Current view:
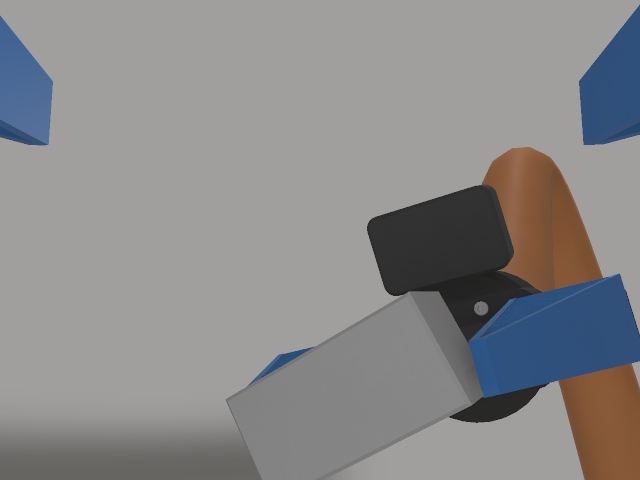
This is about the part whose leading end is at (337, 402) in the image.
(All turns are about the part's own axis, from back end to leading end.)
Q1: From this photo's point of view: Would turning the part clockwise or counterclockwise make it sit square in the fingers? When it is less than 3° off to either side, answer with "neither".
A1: Clockwise
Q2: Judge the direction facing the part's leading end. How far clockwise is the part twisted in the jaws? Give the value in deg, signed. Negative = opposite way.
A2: -15
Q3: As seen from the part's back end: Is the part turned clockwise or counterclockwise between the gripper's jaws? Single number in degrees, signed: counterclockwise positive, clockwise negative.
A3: -15
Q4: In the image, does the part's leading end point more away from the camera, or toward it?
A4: Toward
